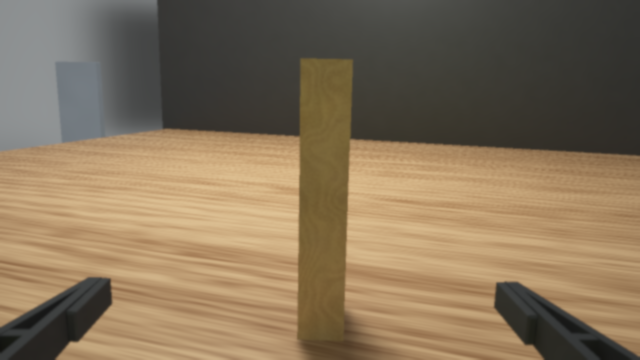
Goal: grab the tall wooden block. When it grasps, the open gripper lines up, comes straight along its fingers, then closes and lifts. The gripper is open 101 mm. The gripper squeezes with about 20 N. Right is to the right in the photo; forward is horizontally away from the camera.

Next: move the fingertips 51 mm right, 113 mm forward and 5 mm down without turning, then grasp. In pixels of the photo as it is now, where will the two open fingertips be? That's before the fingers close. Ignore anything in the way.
[312, 205] and [514, 208]

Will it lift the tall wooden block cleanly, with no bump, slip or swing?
No

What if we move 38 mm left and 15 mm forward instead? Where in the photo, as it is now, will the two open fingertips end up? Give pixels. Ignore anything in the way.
[2, 266] and [348, 270]

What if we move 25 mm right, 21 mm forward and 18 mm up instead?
[222, 204] and [557, 208]

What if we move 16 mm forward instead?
[137, 267] and [476, 271]

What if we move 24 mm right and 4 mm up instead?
[205, 277] and [587, 281]

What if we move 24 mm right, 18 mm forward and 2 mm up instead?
[219, 258] and [553, 262]

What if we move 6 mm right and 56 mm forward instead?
[189, 228] and [456, 231]
